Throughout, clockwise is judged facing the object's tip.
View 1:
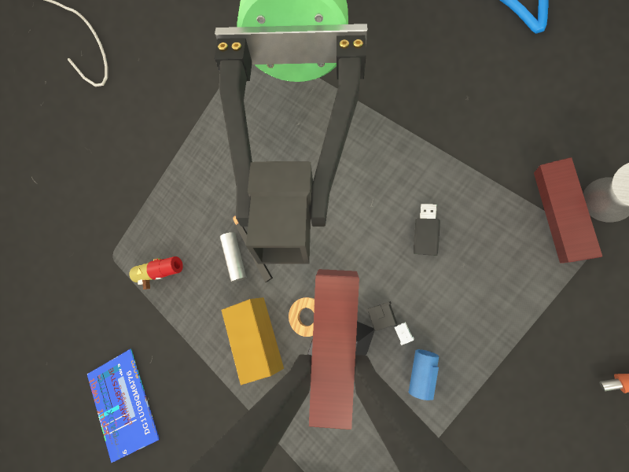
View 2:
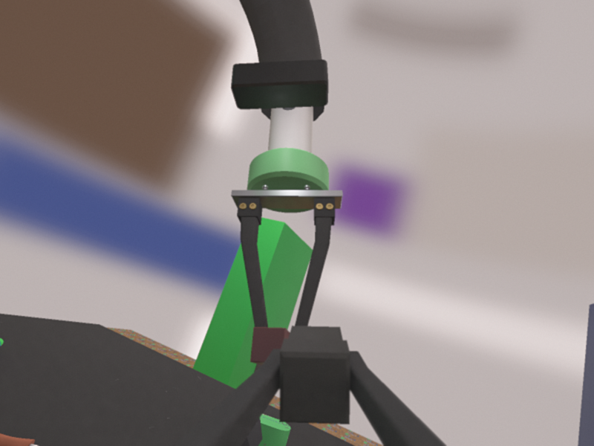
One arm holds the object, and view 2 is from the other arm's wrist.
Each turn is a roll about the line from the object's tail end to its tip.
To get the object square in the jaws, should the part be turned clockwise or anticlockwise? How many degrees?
Anticlockwise, 0.6 degrees
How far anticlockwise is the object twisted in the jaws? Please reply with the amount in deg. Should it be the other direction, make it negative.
-0.6
